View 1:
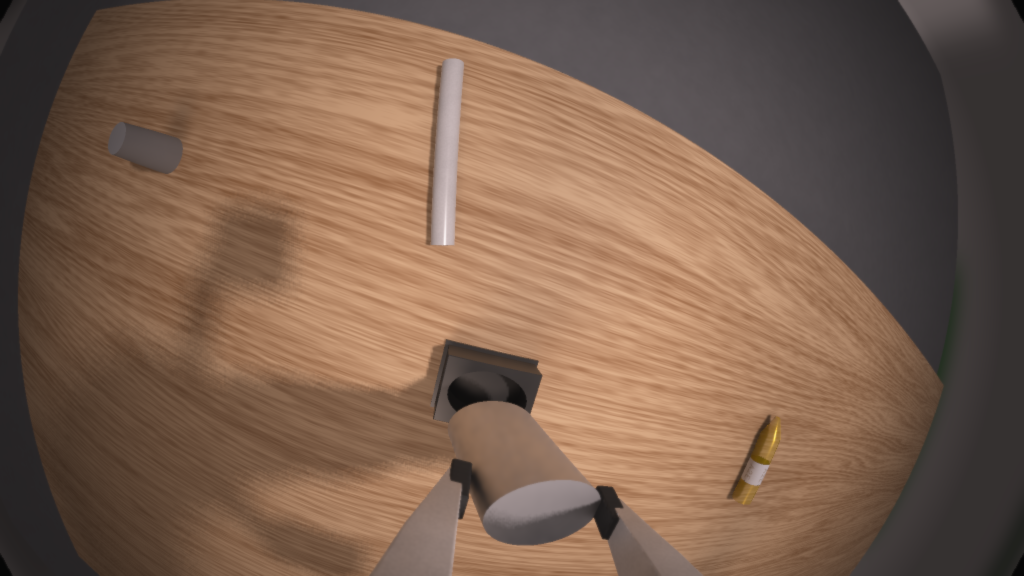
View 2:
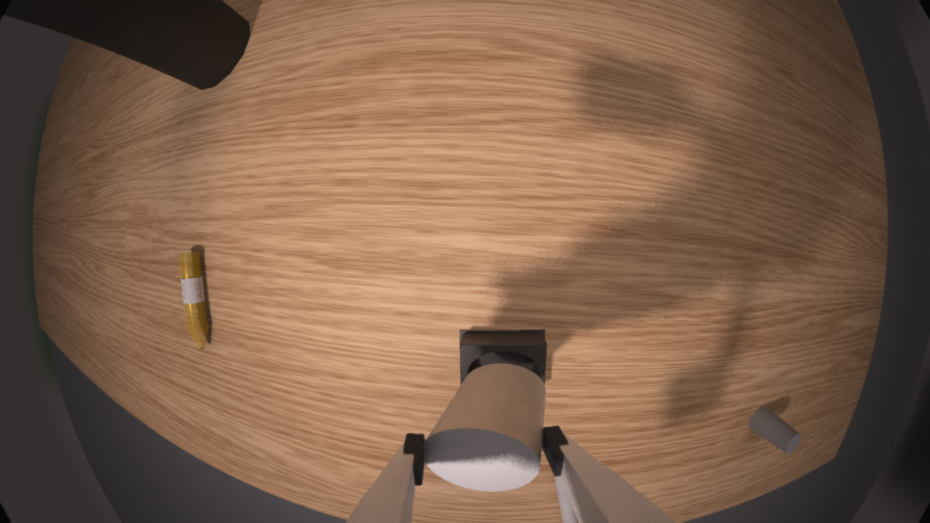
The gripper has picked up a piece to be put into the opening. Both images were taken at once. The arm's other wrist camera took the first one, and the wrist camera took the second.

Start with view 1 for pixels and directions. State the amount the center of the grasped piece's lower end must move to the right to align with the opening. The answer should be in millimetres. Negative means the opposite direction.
0.8
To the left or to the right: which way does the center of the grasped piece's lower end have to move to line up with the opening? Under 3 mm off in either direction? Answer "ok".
ok
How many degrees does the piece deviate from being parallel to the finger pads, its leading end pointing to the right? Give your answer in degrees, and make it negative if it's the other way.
-17
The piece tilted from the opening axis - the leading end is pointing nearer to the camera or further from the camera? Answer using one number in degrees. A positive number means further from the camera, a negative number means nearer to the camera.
-4
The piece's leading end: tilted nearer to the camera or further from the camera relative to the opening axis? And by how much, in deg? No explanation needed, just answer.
Nearer, 4°
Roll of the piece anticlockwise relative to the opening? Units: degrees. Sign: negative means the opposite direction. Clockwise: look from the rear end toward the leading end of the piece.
0
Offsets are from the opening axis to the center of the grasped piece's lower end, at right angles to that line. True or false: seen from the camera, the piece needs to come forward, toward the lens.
True
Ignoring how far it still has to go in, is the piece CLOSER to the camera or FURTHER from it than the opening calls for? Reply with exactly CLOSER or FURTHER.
FURTHER
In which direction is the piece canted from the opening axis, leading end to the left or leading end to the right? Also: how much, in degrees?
Left, 9°
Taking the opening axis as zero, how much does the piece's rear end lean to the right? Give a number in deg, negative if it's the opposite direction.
9
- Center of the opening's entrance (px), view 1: x=487, y=398
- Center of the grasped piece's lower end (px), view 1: x=493, y=429
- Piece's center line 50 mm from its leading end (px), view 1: x=539, y=504
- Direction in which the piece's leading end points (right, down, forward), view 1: [-0.33, -0.14, 0.93]
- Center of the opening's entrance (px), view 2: x=503, y=374
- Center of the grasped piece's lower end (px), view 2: x=503, y=389
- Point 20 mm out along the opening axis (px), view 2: x=504, y=390
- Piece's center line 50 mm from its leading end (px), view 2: x=482, y=453
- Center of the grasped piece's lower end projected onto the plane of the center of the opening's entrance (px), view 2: x=501, y=368
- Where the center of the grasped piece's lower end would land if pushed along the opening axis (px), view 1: x=487, y=405
